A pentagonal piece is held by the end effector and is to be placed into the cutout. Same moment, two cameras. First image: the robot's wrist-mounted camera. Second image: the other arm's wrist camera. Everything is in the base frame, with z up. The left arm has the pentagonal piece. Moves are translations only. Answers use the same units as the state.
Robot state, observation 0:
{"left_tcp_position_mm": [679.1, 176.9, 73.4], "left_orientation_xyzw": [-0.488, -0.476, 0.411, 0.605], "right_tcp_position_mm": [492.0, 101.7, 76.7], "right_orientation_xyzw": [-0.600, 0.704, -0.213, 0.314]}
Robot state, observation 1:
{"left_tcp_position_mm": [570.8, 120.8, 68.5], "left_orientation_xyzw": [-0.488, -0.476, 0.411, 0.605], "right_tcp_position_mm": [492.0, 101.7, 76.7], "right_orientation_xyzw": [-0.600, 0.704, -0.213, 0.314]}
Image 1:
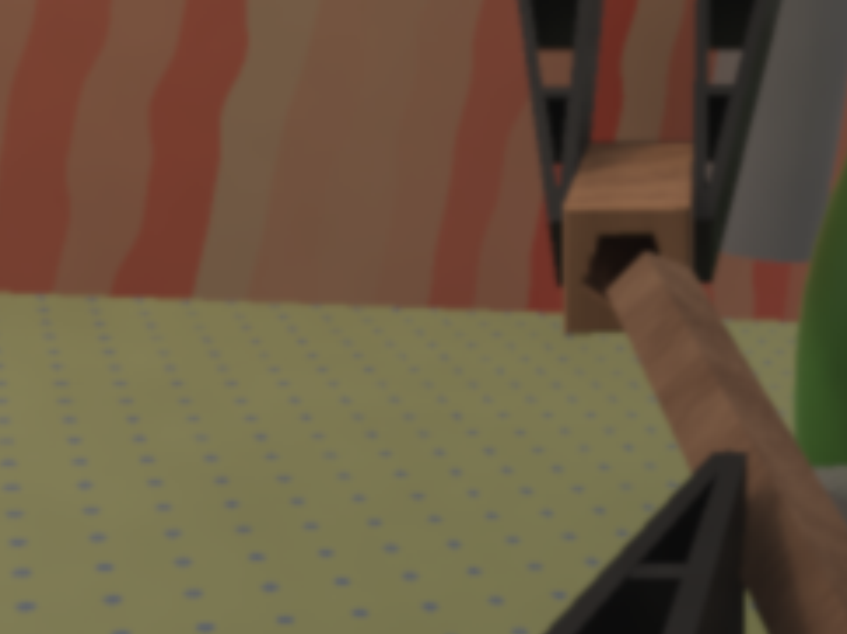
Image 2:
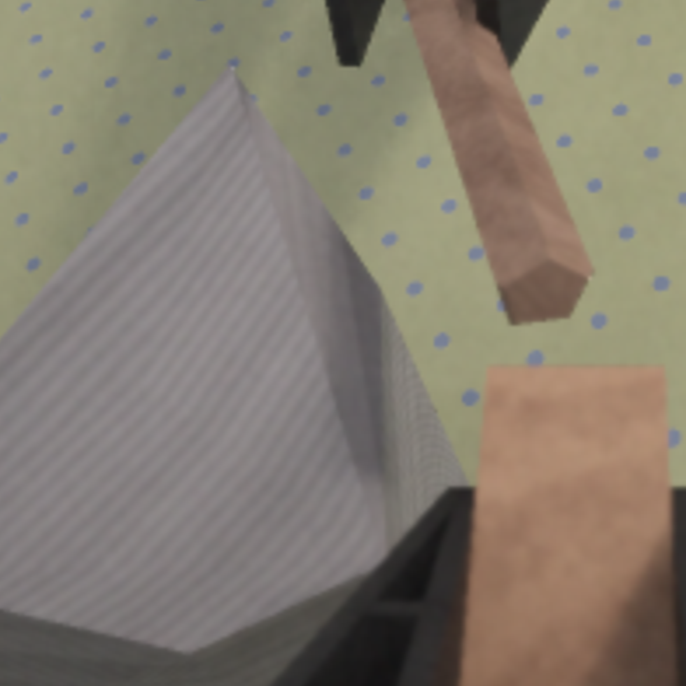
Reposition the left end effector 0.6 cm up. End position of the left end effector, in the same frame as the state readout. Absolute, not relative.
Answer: [570.8, 120.8, 74.5]
